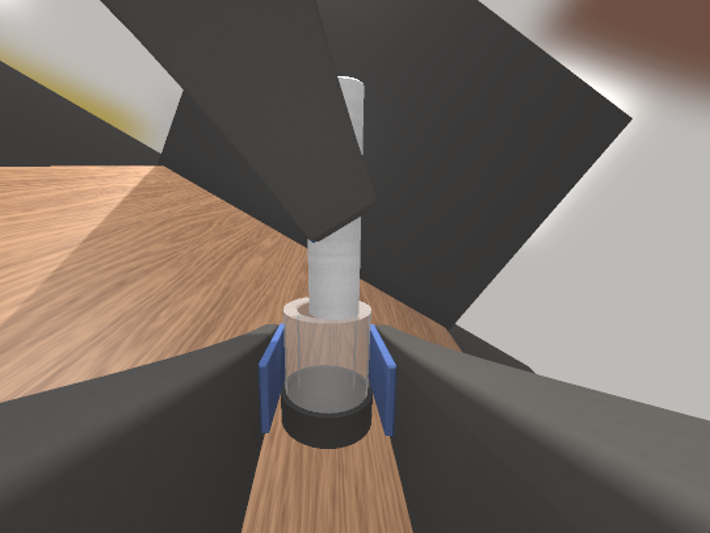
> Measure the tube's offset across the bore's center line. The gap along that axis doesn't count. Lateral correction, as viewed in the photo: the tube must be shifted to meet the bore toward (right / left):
Left
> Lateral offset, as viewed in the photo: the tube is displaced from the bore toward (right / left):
Right
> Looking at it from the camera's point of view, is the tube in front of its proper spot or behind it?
front
